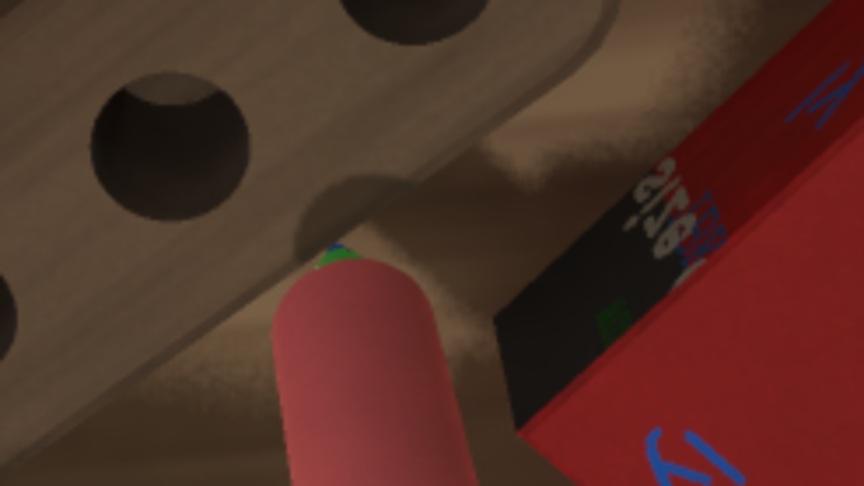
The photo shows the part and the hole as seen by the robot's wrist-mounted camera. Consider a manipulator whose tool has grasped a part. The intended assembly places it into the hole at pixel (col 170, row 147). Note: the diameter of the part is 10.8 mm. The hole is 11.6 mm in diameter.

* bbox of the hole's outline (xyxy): [89, 72, 250, 221]
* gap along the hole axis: 8 mm
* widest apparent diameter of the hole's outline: 161 px
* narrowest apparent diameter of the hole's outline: 149 px
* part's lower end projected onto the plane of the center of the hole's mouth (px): (332, 205)
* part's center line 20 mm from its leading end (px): (361, 373)
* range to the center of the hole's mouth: 22.4 cm
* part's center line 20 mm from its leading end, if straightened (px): (349, 373)
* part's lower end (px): (337, 250)
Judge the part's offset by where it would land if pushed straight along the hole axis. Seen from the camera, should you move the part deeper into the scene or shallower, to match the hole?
Shallower
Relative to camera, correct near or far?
Near
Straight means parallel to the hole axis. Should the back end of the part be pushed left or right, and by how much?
Left, 2°
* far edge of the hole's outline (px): (174, 221)
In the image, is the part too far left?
No
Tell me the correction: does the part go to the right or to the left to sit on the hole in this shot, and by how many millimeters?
To the left, 11 millimeters
